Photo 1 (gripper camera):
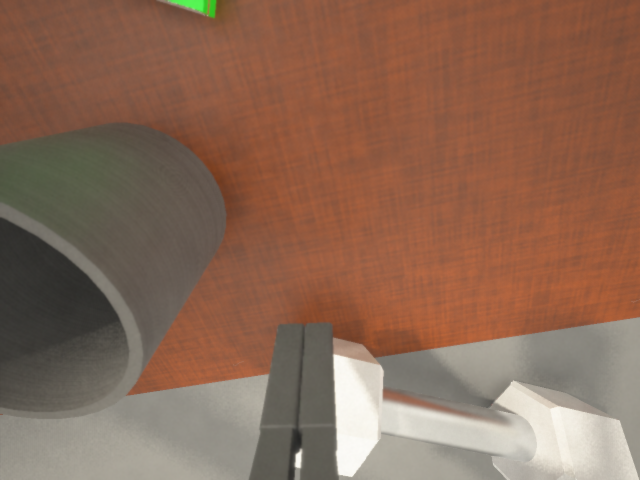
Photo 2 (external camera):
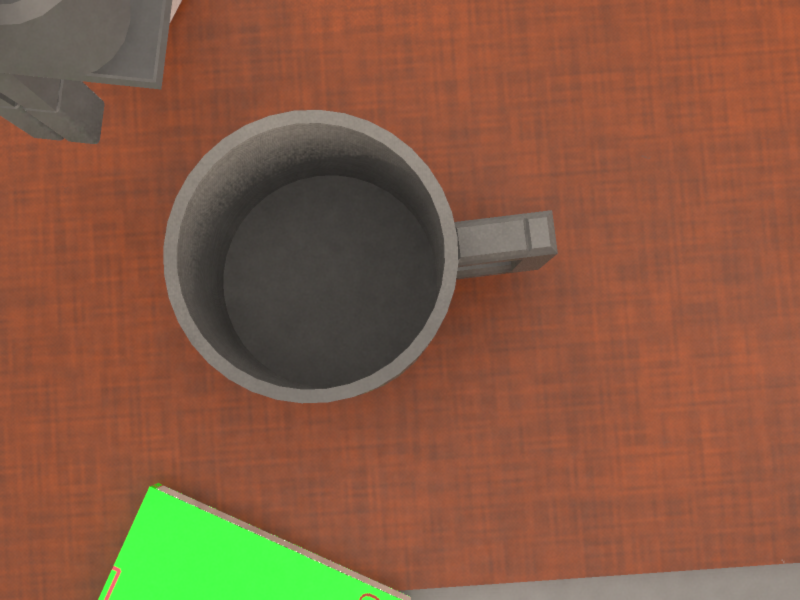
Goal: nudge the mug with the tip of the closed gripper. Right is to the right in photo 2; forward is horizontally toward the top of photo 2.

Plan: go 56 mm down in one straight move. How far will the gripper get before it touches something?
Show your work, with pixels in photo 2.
Path of the gripper's tip: (68, 119) to (118, 158)
Height above the table: 50 mm to -6 mm
After 51 mm, a finger hits the table at (110, 170).
Answer: About 51 mm
